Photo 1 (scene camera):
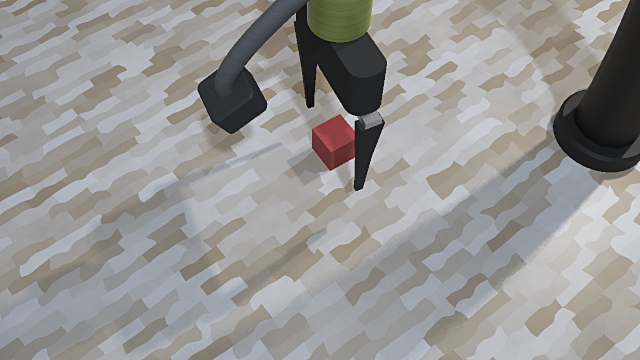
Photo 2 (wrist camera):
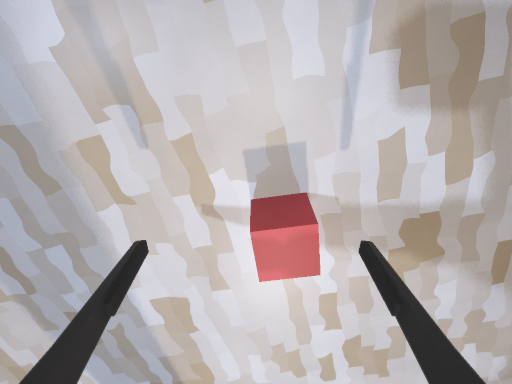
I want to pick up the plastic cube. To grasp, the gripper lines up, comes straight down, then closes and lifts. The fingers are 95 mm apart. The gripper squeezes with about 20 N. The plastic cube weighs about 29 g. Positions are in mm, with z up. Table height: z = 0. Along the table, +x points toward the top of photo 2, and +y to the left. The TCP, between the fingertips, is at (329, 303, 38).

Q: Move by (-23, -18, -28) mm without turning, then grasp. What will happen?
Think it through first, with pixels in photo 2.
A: Open fingertips: (204, 247) and (367, 247)
Their height above the table: 10 mm
Way in: clear.
The fingers overlap it by 21 mm from their tips.
Width at the pads: 32 mm
Once gripped, the pads press on it about 5° from head-on.
Weight: about 29 g
Center of mass: (283, 235), 14 mm horizontally from the middle of where it's gripped
The pads can hold that.
Answer: It's held firmly, and lifts cleanly.

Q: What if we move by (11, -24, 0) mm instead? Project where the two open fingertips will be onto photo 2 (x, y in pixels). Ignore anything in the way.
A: (200, 225) and (418, 225)

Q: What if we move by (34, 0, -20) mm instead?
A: (149, 157) and (357, 158)

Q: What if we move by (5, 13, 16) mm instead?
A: (98, 261) and (342, 261)
